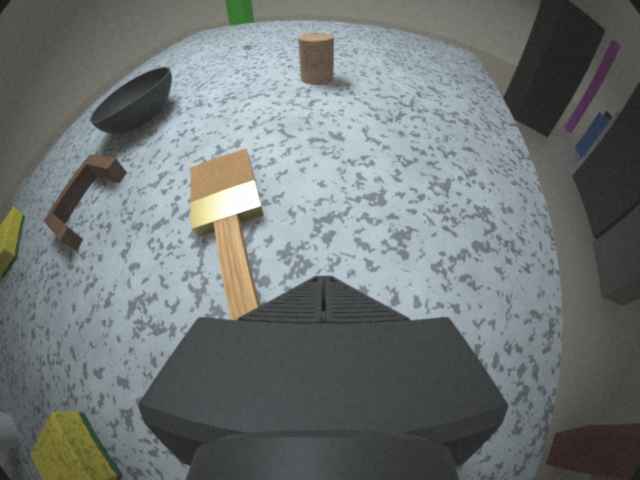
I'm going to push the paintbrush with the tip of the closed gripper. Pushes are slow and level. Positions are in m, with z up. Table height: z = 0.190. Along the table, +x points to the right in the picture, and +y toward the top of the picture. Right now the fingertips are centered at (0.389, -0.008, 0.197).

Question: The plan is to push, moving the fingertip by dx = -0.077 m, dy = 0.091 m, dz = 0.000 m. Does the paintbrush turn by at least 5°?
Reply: Yes.

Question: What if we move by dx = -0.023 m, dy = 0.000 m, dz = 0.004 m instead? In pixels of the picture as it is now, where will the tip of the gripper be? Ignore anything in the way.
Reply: (285, 279)

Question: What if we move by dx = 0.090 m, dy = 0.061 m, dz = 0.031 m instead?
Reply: (450, 177)
